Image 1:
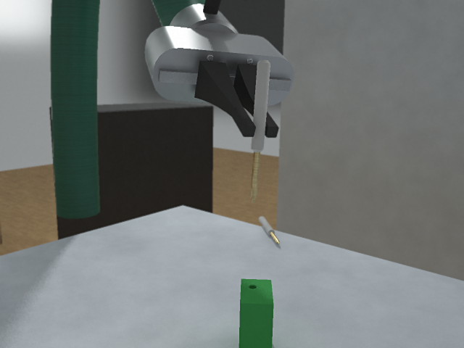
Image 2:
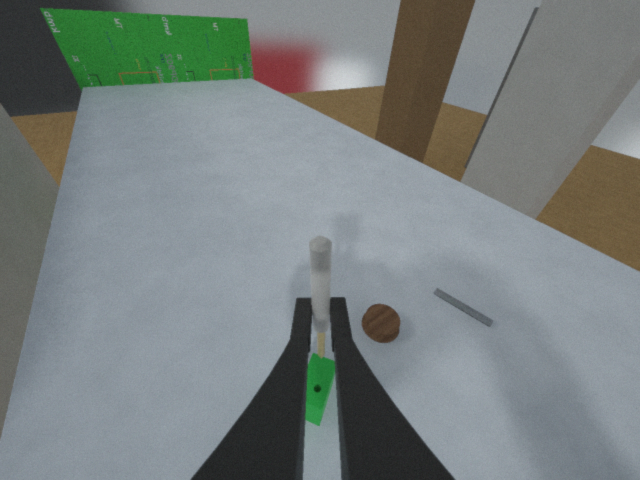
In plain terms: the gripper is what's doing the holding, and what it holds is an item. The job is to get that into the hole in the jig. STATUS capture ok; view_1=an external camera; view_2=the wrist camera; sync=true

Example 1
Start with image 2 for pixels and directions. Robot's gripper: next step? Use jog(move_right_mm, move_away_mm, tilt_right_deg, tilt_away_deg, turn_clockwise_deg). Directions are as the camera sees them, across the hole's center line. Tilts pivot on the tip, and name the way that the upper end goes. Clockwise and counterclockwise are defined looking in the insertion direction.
jog(-0.3, 3.7, 3, 0, 0)
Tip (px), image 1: [253, 203]
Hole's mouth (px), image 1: [252, 286]
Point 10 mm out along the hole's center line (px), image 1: [252, 273]
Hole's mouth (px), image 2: [317, 388]
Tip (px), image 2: [321, 358]
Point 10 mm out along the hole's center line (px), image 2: [318, 383]
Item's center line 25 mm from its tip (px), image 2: [321, 338]
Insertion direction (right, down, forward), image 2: [-0.05, 0.75, 0.66]
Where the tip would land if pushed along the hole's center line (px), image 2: [317, 393]
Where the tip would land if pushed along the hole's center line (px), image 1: [250, 284]
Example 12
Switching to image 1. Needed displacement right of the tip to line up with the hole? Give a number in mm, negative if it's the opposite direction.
+1.3
